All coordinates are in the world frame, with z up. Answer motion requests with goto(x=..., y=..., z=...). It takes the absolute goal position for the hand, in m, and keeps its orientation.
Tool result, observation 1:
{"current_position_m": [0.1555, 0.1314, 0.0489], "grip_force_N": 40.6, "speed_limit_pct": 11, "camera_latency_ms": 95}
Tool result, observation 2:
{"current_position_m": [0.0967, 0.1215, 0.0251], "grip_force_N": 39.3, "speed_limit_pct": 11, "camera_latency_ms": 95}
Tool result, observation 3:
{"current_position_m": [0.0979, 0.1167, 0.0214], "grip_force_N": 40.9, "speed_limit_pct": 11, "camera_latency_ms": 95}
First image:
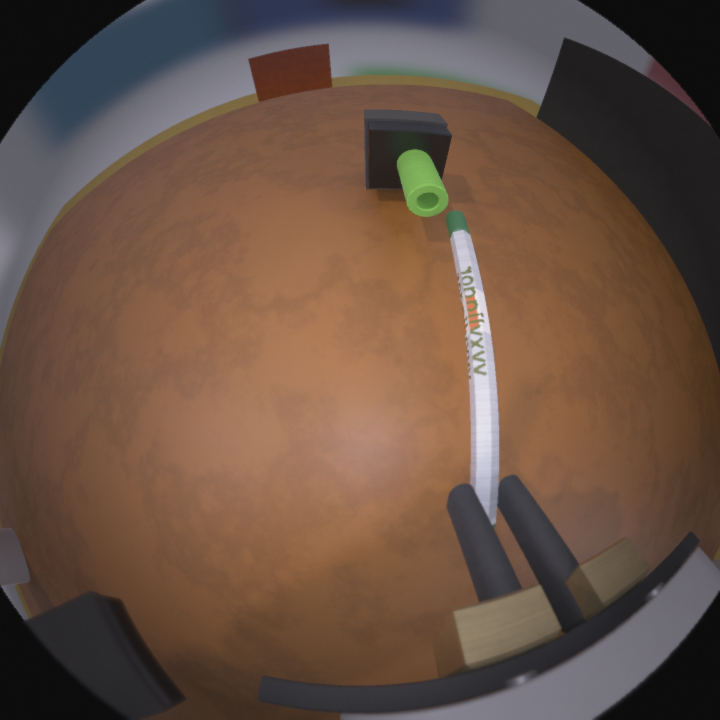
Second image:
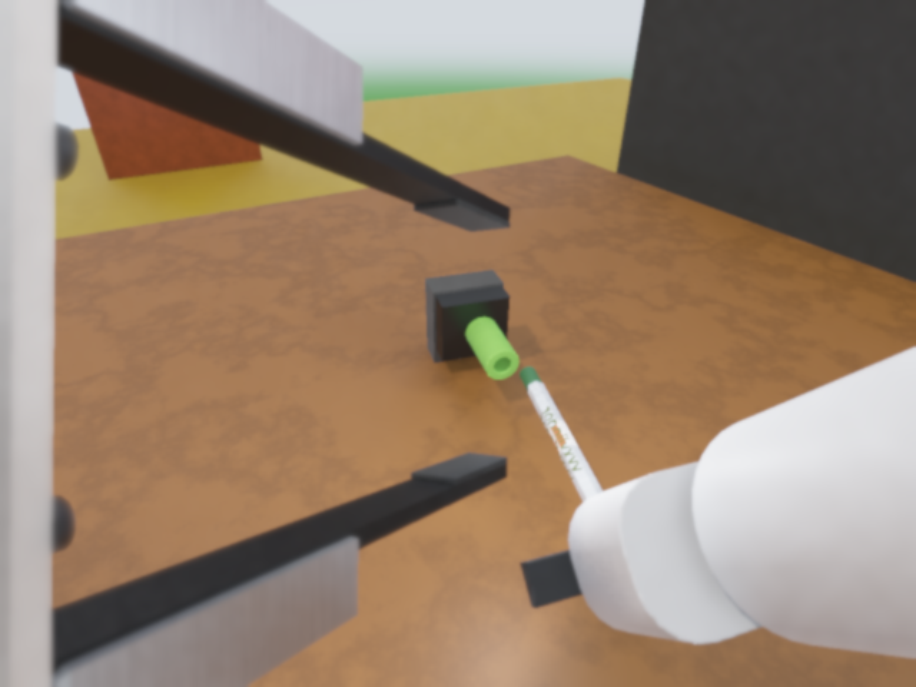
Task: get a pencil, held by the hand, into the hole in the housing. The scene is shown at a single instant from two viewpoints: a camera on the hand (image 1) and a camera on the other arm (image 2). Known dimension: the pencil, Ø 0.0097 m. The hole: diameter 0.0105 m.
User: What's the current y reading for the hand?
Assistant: 0.1167 m

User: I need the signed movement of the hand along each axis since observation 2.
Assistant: [0.0012, -0.0048, -0.0037]
